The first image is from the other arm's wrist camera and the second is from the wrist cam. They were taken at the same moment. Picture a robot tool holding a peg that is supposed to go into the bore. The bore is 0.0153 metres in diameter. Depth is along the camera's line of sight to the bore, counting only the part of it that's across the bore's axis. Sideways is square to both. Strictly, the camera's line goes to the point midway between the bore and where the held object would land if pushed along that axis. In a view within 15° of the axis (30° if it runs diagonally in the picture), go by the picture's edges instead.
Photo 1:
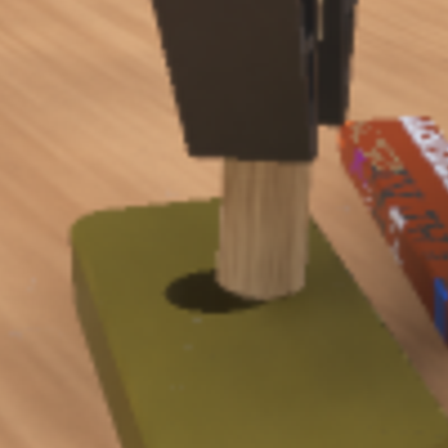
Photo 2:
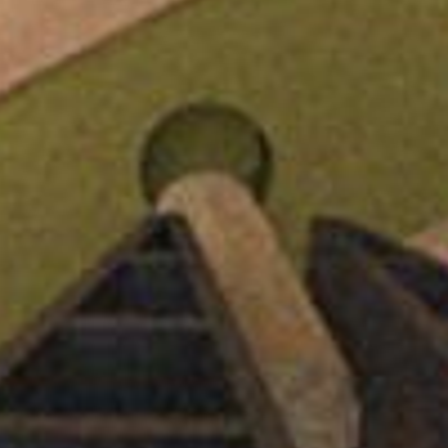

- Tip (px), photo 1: x=260, y=284
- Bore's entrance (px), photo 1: x=220, y=290
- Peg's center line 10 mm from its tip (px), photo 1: x=264, y=213
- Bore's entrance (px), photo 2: x=206, y=168
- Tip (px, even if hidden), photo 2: x=204, y=220
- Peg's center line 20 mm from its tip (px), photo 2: x=236, y=295
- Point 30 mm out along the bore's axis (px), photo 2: x=249, y=251
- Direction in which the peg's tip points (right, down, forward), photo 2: [-0.03, -0.39, 0.92]
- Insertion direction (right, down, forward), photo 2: [0.01, -0.32, 0.95]
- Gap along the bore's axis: 1.4 mm
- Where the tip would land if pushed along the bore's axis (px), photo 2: x=203, y=217
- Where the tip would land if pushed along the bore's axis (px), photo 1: x=261, y=294

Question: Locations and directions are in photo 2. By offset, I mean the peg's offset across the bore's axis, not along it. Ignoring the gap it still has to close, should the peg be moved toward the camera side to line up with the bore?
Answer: Yes

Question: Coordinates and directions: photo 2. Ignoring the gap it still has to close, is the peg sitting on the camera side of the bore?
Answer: No

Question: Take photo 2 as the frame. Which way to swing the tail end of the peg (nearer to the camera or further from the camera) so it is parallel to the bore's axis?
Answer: Nearer

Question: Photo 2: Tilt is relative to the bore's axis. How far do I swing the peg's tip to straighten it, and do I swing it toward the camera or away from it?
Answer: 5°, away from the camera
